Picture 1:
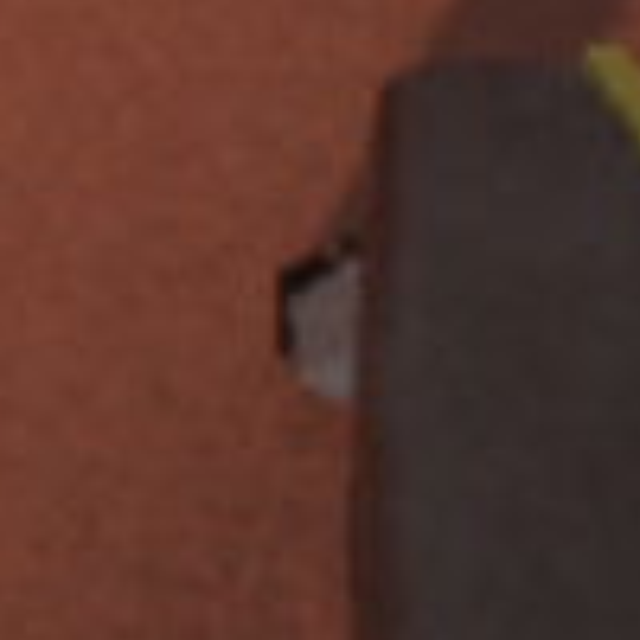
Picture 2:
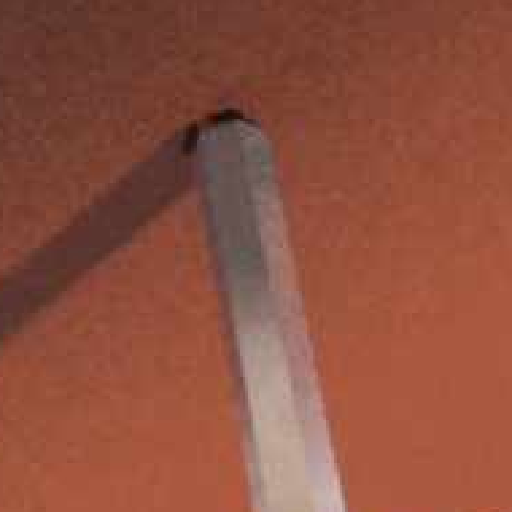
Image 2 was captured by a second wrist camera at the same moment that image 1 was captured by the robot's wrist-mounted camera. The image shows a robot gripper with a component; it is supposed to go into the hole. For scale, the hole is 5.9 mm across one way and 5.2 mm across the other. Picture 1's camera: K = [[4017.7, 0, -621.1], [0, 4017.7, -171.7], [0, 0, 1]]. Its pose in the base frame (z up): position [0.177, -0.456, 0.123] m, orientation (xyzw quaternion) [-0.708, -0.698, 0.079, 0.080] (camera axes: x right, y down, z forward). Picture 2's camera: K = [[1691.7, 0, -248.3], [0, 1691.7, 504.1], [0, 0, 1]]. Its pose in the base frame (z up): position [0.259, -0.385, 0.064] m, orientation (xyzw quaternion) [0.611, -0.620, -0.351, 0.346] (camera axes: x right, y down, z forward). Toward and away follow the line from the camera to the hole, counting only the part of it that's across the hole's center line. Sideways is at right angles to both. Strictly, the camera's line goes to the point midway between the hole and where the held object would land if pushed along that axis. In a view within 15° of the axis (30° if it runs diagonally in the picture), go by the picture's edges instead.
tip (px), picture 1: (358, 338)
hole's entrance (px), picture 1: (349, 313)
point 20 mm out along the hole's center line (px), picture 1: (495, 247)
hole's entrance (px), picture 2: (219, 137)
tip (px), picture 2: (227, 142)
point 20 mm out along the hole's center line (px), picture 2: (259, 348)
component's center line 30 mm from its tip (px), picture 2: (292, 479)
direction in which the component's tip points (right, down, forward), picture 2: [0.00, -0.86, 0.51]
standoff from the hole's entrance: 2 mm
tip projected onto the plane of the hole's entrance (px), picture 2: (224, 127)
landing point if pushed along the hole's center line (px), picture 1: (348, 342)
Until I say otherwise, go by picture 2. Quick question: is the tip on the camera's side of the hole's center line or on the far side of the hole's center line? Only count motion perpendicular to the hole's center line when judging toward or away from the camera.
camera's side
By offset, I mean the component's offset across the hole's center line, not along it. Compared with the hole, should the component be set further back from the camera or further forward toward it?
Further back
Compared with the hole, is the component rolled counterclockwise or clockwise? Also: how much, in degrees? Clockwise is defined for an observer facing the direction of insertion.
counterclockwise, 3°
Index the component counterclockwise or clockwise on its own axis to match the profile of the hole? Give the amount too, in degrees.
clockwise, 3°
